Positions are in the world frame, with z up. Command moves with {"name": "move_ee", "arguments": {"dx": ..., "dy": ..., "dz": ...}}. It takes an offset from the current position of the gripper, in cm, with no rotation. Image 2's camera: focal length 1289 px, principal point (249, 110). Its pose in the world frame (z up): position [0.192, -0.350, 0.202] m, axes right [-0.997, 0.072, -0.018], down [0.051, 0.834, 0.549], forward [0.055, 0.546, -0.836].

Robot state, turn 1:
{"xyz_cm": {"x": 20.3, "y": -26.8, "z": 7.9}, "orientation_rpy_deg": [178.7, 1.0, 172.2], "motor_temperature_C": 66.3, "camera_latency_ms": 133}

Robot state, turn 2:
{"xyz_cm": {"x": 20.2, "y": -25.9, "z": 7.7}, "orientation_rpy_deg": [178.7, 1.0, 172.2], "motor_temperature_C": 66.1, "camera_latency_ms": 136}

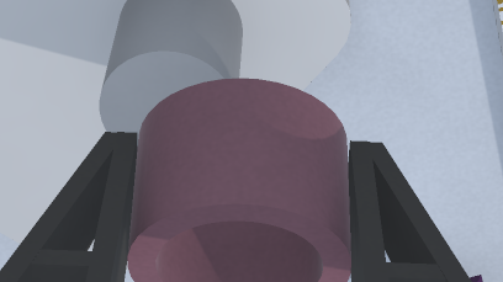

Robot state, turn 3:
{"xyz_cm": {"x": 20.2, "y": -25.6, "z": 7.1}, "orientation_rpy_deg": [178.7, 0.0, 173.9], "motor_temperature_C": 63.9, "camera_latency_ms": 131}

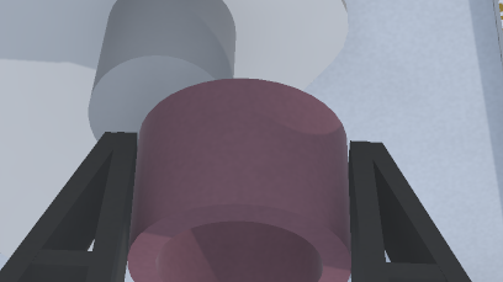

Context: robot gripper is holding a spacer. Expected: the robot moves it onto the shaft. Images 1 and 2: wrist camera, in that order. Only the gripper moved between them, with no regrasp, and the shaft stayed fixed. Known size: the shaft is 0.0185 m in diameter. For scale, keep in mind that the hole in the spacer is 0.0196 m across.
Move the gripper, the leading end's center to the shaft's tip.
{"name": "move_ee", "arguments": {"dx": 1.1, "dy": -0.2, "dz": -0.4}}

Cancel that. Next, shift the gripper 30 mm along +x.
{"name": "move_ee", "arguments": {"dx": 3.0, "dy": 0.0, "dz": 0.0}}

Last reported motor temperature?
63.9 C
